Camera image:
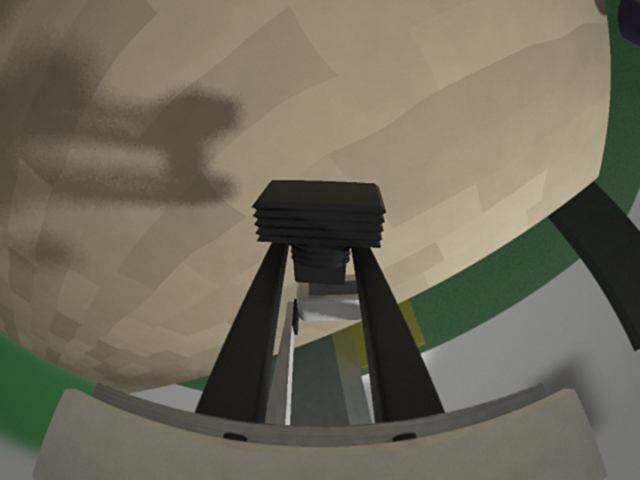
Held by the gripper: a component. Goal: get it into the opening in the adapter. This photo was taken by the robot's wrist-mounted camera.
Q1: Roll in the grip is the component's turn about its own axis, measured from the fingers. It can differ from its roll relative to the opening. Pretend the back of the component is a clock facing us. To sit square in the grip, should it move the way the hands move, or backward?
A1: It should move backward, 5°.
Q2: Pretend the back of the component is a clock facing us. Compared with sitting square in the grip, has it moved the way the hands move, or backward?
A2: It has moved the way the hands move, 5°.
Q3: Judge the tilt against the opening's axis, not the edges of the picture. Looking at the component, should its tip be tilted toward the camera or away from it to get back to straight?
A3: toward
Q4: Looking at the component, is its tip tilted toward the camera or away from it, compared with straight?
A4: away
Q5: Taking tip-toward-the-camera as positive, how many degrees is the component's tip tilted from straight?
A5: -5 degrees
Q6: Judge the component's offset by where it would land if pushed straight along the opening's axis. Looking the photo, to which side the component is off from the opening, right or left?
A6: Left
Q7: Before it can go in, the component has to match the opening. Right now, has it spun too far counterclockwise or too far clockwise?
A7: clockwise
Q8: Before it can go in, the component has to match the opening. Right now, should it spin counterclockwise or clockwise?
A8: counterclockwise
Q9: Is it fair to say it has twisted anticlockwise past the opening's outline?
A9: No
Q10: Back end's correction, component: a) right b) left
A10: b
